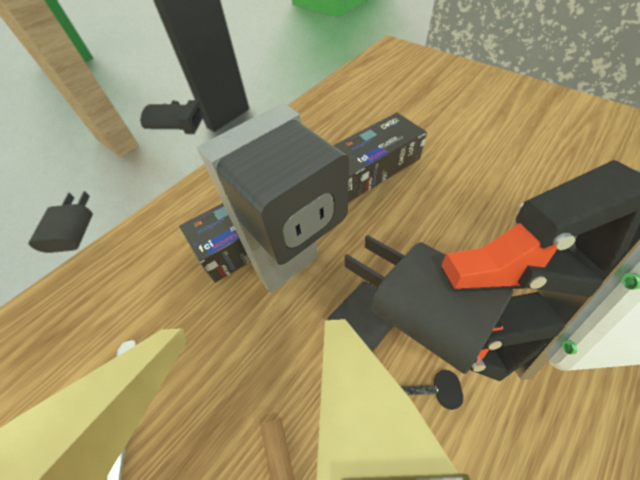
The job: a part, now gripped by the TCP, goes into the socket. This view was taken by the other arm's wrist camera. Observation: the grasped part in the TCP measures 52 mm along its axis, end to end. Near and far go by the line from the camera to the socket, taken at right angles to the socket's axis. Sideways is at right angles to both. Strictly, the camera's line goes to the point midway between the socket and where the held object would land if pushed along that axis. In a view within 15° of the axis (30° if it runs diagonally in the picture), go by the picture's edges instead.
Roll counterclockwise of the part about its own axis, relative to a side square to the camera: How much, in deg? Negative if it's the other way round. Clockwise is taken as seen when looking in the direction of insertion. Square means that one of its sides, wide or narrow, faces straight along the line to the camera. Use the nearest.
-35.5
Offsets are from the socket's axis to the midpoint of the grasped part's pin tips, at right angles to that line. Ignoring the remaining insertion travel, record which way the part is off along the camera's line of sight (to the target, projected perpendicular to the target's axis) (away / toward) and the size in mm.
Away, 1.5 mm
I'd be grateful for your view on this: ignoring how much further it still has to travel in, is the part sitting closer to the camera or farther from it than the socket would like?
farther
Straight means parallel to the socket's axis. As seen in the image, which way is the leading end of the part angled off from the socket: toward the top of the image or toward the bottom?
bottom
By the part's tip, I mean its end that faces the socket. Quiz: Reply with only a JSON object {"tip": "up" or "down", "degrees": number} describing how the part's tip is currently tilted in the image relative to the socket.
{"tip": "down", "degrees": 9.9}
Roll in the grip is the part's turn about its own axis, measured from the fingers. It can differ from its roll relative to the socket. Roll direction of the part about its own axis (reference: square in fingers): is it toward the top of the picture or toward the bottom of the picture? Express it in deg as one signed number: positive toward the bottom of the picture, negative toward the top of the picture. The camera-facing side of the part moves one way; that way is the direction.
9.7
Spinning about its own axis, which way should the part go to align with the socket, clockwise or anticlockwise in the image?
It should go anticlockwise.
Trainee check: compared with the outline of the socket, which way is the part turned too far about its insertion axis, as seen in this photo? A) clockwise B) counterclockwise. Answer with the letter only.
A
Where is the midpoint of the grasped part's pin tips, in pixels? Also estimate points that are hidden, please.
[355, 250]
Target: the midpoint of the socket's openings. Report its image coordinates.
[310, 221]
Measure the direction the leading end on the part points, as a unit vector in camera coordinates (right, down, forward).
[-0.75, -0.44, 0.50]
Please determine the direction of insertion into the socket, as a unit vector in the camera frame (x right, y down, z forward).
[-0.66, -0.60, 0.46]
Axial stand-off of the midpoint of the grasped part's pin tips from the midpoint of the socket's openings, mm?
22.8 mm
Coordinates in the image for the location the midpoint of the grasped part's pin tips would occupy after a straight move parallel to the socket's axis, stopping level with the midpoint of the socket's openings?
[317, 216]
